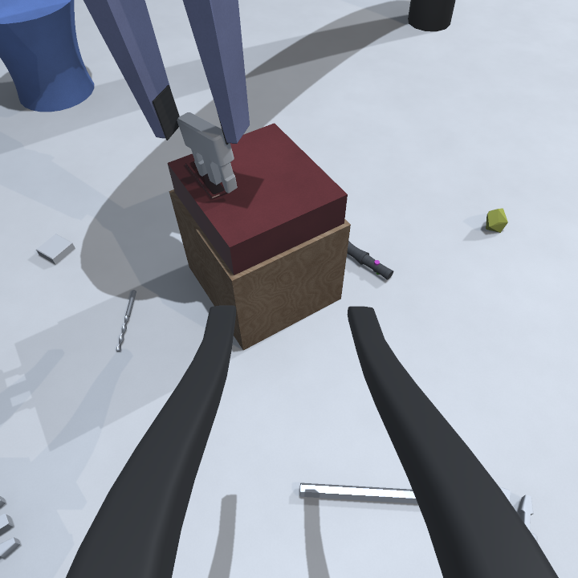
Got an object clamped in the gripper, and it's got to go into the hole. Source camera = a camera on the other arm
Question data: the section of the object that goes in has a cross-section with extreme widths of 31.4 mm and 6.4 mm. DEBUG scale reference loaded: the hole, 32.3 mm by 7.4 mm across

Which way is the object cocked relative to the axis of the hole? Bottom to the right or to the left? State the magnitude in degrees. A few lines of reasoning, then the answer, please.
Bottom at (217,180)
30 mm back along its center line: (203,133)
If it were straight, that would be at (210,135)
The difference has a component of 6.8 px to the left
At about 1.97 px/mm, that's 6.8 / 1.97 = 3.5 mm
Its top leans asin(3.5 / 30) = 7° that way, so its bottom points to the right
Answer: right, 7°
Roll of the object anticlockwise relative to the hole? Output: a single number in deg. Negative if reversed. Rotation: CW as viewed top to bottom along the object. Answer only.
10
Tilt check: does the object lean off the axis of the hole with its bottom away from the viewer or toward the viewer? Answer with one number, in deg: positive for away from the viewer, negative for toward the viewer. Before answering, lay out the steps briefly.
Bottom at (217,180)
30 mm back along its center line: (203,133)
If it were straight, that would be at (210,135)
The difference has a component of 3.5 px away from the viewer
At about 1.18 px/mm, that's 3.5 / 1.18 = 3.0 mm
Its top leans asin(3.0 / 30) = 6° that way, so its bottom points toward the viewer
Answer: -6
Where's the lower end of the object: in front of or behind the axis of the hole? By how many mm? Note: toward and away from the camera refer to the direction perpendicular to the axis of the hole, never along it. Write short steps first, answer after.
Bottom at (217,180), hole at (206,176)
Gap along the axis ≈ 2.3 mm
Pushed straight in, it lands at (218,184)
Its miss has a component of 9.2 px toward the viewer
Scale that way ≈ 1.16 px/mm
Offset = 9.2 / 1.16 = 7.9 mm
Answer: in front, 7.9 mm
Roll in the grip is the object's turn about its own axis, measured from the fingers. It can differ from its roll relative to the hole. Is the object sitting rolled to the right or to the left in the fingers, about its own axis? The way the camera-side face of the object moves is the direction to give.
left
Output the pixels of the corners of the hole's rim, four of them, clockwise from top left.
(188,163), (200,158), (225,190), (213,195)
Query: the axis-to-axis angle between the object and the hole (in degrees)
9°
